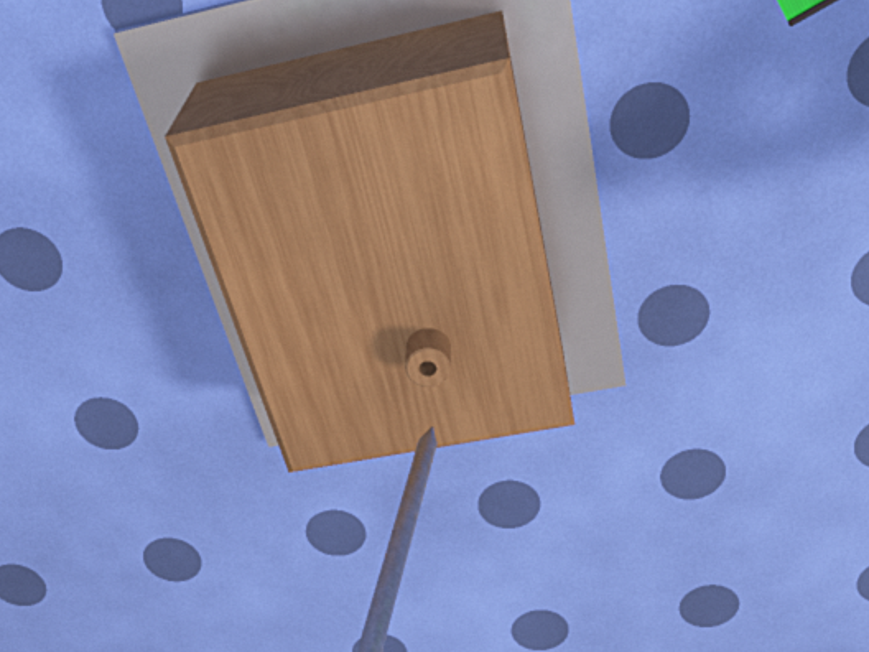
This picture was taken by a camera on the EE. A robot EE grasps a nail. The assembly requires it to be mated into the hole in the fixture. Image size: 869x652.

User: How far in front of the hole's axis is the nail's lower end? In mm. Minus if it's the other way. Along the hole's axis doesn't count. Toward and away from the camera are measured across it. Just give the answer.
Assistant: 9.6
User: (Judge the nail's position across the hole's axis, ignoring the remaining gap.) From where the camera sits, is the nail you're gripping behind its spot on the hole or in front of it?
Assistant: In front
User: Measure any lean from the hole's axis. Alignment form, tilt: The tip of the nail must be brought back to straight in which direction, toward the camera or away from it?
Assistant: The tip must be brought back 2° toward the camera.
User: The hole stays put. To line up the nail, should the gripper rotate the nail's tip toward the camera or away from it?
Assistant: Rotate the tip 2° toward the camera.
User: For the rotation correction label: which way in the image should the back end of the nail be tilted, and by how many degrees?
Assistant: Right, 8°
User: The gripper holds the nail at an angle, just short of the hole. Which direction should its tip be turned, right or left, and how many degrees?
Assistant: Left, 8 degrees
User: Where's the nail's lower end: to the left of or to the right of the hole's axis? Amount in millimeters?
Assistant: 1.1 mm right
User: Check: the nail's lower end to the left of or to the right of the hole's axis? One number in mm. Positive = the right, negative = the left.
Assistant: 1.1
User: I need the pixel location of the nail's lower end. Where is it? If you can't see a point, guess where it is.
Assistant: (431, 427)
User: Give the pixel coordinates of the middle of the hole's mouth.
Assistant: (427, 368)
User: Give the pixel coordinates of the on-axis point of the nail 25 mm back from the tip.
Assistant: (406, 517)
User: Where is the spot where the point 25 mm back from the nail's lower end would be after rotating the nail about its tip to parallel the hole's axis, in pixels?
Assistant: (429, 523)
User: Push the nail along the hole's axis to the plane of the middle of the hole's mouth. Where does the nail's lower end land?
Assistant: (434, 327)
